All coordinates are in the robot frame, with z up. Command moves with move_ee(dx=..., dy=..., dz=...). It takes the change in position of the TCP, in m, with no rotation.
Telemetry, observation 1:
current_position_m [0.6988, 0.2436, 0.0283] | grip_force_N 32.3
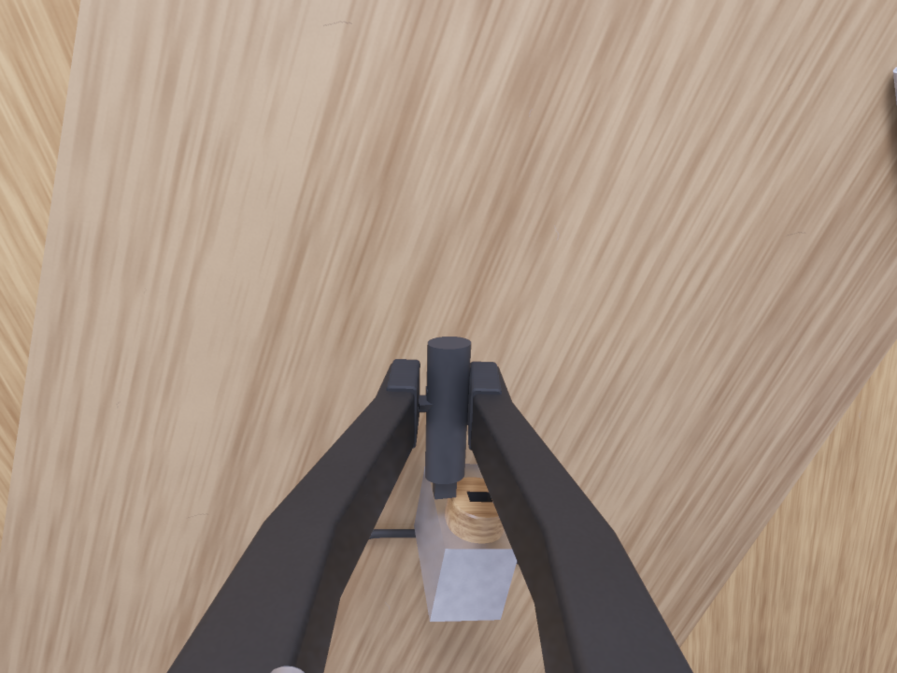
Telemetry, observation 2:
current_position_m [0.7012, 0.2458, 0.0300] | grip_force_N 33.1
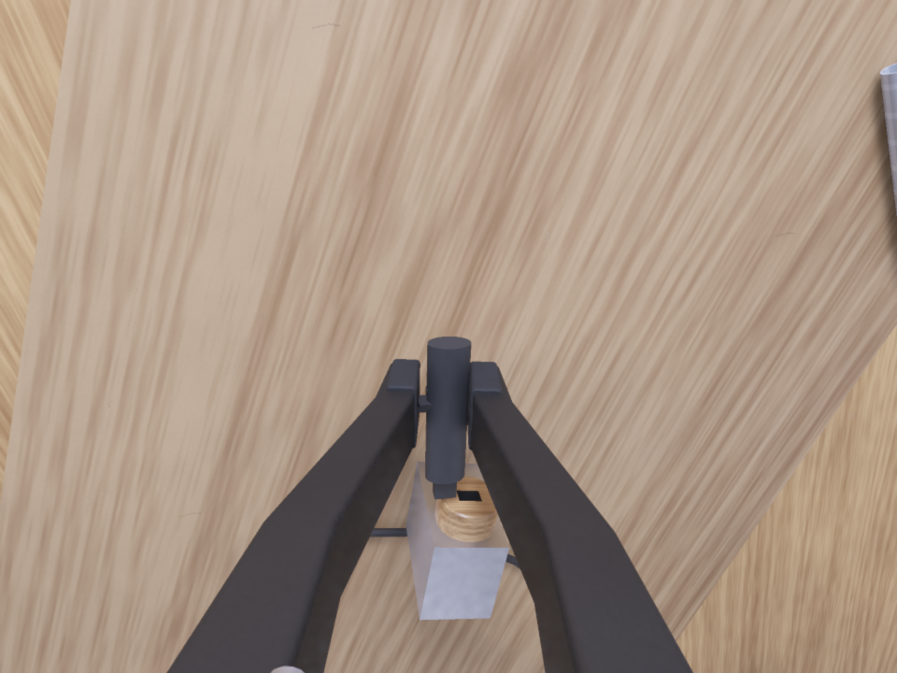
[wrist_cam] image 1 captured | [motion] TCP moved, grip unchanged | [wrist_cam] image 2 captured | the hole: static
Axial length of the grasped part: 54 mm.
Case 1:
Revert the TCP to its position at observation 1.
move_ee(dx=-0.0024, dy=-0.0022, dz=-0.0017)

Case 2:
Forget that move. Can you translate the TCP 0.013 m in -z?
move_ee(dx=0.0000, dy=0.0000, dz=-0.0130)
